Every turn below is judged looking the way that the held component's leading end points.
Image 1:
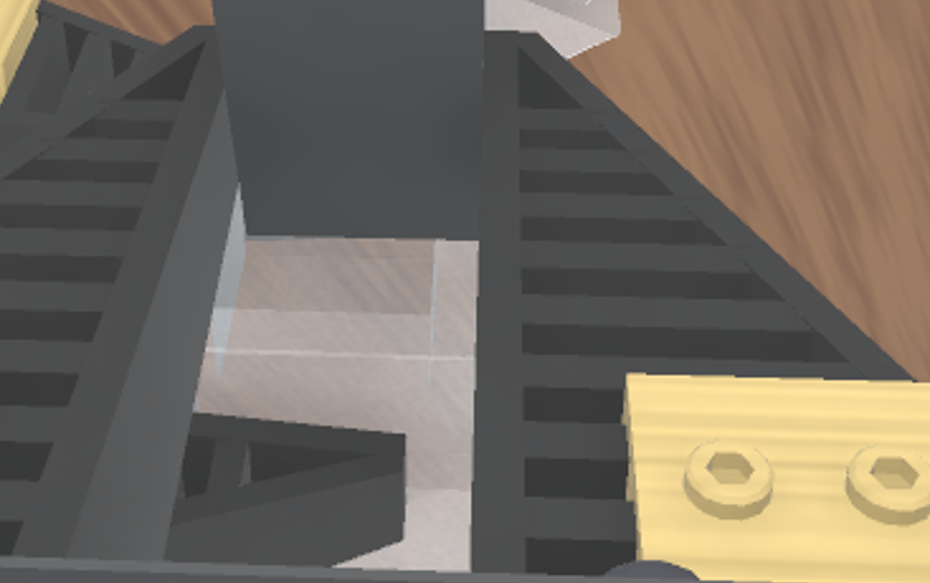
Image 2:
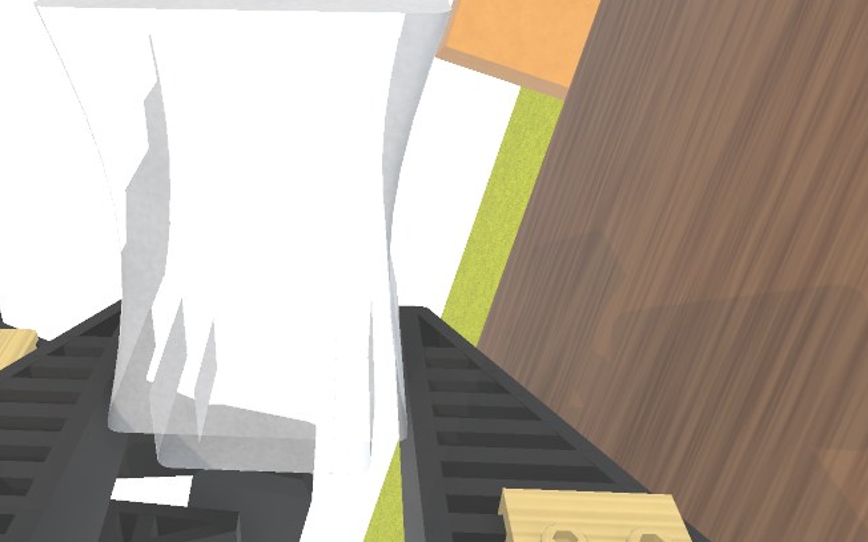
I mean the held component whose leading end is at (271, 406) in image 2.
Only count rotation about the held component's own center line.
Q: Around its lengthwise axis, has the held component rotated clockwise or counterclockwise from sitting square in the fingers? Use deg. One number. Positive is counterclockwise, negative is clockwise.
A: 0
